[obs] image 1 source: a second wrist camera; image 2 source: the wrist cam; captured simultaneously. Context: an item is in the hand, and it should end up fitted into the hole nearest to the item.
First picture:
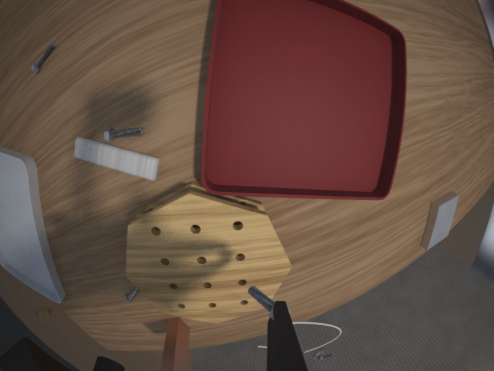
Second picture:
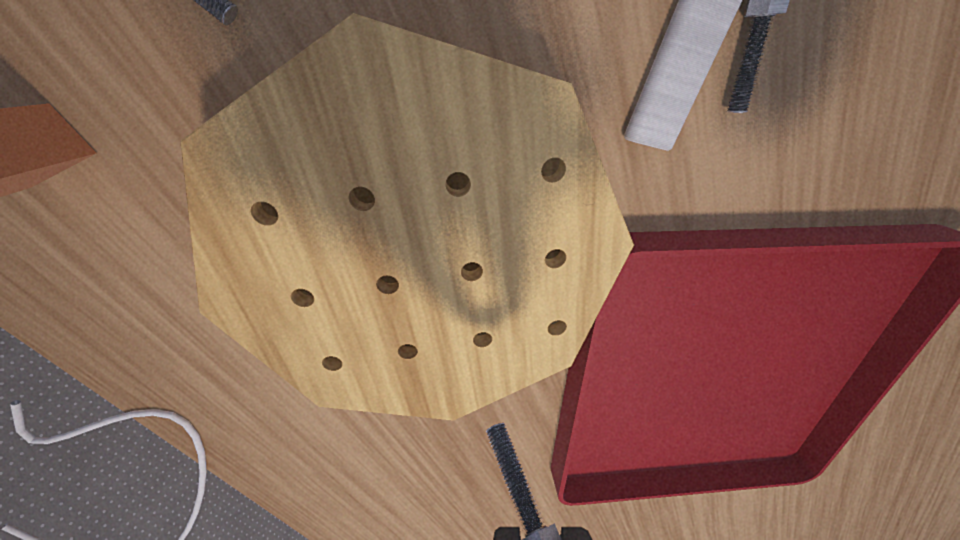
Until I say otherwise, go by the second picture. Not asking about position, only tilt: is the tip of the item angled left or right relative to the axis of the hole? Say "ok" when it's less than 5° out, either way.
left
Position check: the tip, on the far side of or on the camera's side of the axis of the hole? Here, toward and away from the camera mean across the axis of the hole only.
far side
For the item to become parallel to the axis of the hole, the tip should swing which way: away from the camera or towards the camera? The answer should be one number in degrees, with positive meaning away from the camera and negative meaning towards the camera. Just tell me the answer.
23
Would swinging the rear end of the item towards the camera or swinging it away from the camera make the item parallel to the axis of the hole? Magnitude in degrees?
23° towards
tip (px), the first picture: (251, 289)
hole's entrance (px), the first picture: (240, 257)
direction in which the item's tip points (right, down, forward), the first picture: [-0.48, -0.03, 0.88]
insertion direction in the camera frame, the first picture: [-0.12, -0.31, 0.94]
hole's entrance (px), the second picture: (482, 339)
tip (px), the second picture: (495, 426)
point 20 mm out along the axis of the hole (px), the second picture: (489, 382)
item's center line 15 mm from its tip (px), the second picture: (517, 484)
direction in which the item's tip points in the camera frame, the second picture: [-0.36, -0.73, 0.58]
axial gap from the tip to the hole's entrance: 33 mm
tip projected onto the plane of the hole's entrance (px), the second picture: (483, 347)
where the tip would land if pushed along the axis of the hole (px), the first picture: (245, 257)
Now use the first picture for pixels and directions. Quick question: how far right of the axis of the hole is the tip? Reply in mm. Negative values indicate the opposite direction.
4
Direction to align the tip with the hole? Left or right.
left
